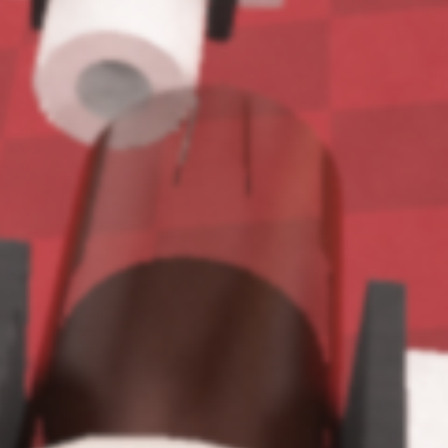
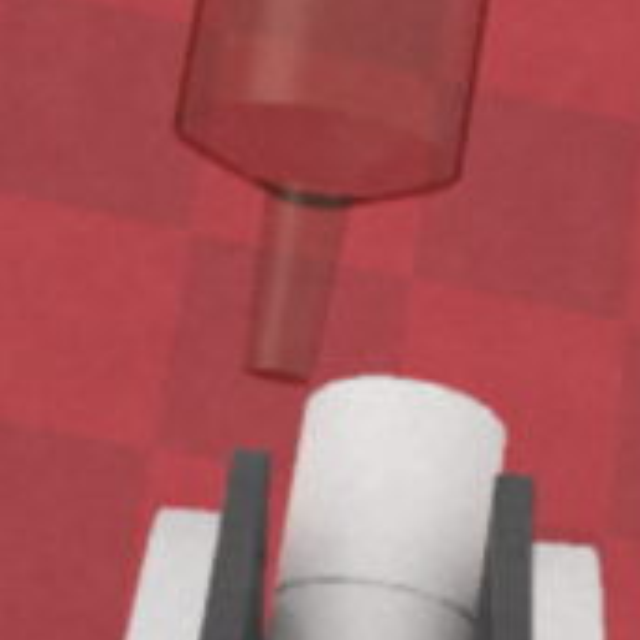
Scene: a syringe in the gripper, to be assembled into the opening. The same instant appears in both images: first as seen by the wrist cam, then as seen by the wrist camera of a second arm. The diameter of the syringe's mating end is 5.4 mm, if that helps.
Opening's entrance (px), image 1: [113, 90]
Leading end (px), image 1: [221, 109]
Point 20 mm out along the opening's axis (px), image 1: [84, 268]
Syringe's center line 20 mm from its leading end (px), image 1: [205, 242]
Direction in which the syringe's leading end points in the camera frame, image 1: [0.08, -0.47, 0.88]
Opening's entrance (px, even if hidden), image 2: [406, 416]
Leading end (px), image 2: [277, 376]
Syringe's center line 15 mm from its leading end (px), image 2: [317, 149]
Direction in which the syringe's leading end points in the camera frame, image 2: [-0.16, 0.96, -0.21]
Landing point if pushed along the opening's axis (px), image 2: [274, 395]
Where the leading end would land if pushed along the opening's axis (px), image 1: [222, 99]
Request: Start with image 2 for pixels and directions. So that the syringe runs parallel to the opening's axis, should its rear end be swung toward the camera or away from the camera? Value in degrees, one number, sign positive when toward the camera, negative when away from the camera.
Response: -12
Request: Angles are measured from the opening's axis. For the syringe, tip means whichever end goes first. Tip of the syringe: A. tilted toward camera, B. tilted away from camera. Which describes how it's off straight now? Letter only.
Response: B
